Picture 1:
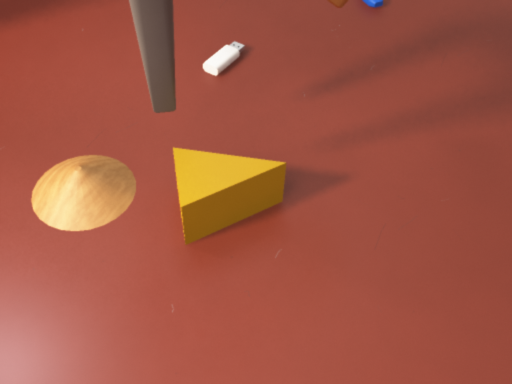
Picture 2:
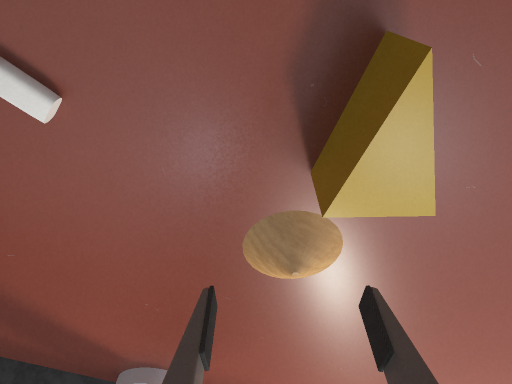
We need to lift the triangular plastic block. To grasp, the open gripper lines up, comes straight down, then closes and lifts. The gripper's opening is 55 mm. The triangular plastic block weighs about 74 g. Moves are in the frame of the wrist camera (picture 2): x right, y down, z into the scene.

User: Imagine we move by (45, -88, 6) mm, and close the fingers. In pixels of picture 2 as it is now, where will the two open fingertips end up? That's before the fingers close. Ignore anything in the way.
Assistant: (329, 70) and (468, 68)

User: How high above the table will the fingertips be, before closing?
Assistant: 24 mm

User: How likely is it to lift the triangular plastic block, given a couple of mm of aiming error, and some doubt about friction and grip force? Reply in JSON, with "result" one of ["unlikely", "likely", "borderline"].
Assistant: {"result": "likely"}

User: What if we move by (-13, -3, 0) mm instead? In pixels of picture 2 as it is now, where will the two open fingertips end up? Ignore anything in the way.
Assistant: (181, 287) and (326, 287)

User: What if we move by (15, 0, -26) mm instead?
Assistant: (255, 329) and (450, 330)

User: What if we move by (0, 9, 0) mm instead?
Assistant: (215, 319) and (361, 319)

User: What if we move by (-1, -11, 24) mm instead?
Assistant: (222, 252) and (340, 252)
